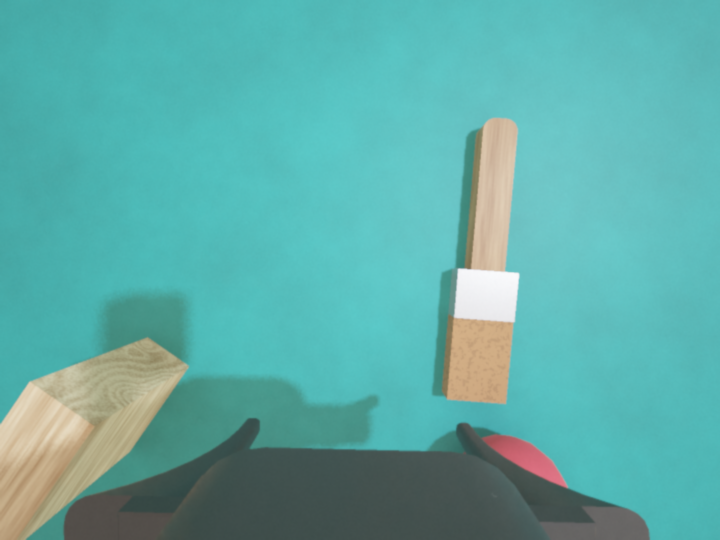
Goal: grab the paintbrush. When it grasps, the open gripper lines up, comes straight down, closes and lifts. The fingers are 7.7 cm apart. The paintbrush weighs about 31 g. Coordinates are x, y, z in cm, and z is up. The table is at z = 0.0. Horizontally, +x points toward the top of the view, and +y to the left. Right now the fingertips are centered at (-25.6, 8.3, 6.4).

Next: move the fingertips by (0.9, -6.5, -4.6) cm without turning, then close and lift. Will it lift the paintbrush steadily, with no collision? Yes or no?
No
